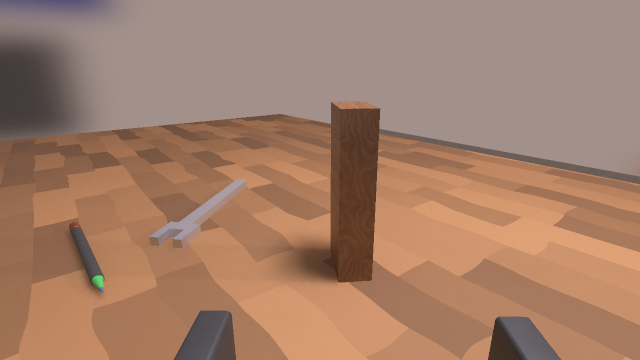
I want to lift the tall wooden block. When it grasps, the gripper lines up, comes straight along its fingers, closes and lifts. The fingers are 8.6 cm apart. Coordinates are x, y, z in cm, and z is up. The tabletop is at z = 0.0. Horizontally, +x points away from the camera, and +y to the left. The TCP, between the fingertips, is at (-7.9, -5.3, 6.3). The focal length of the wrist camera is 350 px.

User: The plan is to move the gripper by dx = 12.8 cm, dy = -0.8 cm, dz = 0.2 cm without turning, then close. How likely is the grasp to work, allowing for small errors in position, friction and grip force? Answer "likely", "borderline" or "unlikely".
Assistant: borderline
